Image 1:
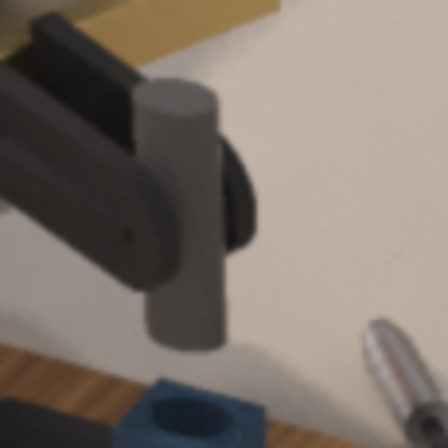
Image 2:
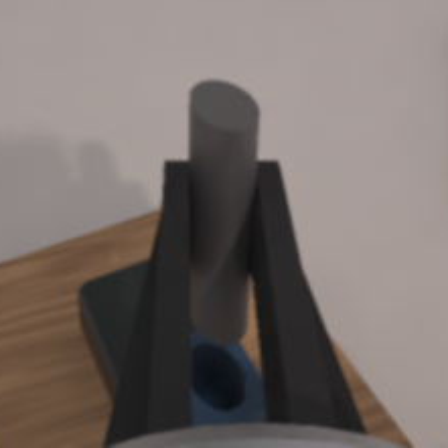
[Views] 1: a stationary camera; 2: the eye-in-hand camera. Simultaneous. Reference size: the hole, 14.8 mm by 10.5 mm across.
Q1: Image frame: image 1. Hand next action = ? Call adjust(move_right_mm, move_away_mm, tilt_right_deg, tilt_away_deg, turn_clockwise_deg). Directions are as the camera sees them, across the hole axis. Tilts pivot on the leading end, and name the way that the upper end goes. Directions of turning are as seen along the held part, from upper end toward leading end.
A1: adjust(-0.1, 0.0, 0, 0, 0)

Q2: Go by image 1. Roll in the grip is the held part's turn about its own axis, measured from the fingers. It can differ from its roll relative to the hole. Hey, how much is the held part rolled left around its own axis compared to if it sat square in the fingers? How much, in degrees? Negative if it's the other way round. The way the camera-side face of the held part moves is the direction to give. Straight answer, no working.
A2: -25.4

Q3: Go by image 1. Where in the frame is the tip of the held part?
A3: (186,333)

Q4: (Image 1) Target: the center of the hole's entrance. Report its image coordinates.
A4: (189,415)

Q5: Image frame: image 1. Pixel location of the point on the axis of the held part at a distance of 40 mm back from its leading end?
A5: (177,127)

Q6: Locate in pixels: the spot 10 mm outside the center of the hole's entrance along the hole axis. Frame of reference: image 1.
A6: (187,367)

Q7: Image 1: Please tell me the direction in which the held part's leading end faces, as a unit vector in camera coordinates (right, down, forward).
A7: [-0.03, 0.85, 0.53]

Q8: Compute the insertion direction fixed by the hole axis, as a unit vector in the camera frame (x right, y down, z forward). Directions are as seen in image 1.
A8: [-0.03, 0.85, 0.53]

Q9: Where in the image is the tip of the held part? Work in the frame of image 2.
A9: (217,312)

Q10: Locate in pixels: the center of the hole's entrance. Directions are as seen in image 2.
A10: (215,375)

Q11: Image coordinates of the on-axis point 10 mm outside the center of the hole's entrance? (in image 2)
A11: (217,338)

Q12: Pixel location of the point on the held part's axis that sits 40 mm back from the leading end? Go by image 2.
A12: (222,133)

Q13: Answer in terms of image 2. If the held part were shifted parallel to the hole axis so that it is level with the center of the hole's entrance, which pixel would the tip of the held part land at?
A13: (215,374)

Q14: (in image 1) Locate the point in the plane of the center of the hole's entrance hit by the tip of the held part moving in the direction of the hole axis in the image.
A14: (190,415)
